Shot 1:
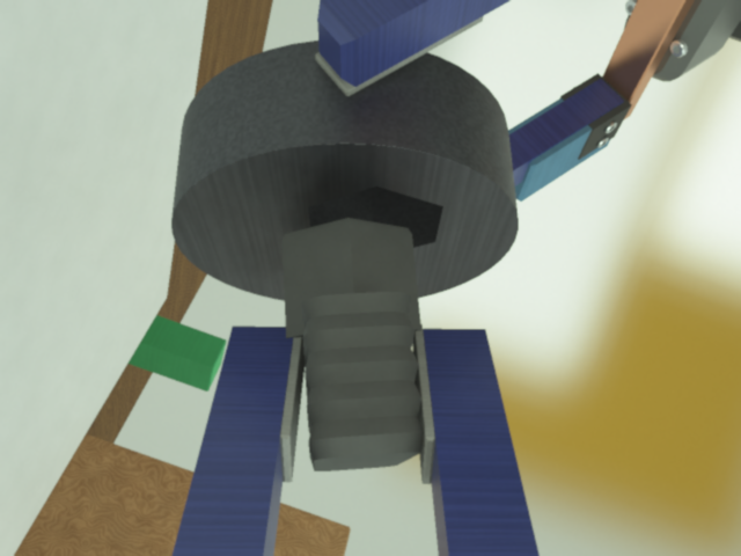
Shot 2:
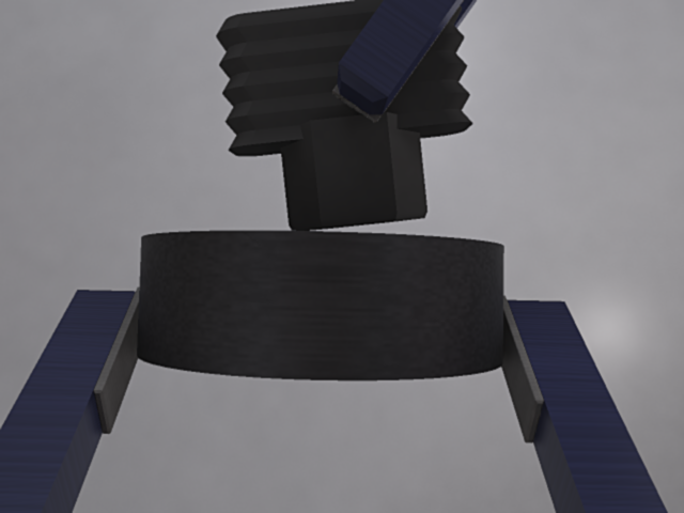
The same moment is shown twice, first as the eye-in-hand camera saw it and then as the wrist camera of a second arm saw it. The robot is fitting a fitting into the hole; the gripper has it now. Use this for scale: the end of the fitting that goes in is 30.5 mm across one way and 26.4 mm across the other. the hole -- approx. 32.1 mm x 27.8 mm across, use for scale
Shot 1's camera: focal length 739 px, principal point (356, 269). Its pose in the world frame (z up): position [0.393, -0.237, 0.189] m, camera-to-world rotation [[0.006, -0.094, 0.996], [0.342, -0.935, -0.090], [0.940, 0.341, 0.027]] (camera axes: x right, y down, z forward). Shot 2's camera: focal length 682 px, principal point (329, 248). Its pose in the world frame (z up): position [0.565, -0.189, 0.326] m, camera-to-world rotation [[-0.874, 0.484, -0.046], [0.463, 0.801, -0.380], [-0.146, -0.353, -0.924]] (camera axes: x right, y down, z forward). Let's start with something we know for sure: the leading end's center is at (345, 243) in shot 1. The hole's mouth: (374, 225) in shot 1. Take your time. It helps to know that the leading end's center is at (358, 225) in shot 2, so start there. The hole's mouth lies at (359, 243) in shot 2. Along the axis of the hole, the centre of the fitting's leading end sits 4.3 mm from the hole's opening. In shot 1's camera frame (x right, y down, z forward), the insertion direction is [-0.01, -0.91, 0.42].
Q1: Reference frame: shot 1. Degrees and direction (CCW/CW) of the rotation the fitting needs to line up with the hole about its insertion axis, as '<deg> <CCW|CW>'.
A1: 2 CCW

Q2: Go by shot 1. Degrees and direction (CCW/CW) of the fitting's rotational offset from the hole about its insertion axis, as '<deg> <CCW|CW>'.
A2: 2 CW
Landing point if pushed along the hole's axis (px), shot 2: (358, 244)
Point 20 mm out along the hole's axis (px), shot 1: (376, 311)
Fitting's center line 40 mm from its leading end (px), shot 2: (339, 41)

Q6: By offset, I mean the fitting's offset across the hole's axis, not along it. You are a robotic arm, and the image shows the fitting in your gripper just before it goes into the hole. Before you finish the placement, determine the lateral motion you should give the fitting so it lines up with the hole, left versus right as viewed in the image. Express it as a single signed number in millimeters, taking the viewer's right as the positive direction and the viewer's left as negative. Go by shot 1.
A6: +6.3 mm

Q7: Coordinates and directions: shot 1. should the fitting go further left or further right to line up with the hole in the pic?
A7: further right
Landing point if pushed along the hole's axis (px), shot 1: (345, 225)

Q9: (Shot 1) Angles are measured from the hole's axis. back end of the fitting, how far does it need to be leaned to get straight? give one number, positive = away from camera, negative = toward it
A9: -7°

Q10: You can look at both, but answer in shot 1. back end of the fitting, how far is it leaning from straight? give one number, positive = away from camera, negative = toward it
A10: +7°
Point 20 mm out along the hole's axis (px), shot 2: (361, 148)

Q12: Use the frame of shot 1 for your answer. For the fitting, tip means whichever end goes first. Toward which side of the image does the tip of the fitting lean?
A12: Left

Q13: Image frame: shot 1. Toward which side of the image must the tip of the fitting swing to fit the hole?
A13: Right
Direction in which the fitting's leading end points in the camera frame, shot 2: [0.10, 0.99, 0.02]
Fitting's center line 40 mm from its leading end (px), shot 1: (359, 434)

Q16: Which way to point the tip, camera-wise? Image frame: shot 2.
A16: Toward the camera.

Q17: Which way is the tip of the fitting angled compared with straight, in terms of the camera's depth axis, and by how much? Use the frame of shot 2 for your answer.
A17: Away from the camera, 4°
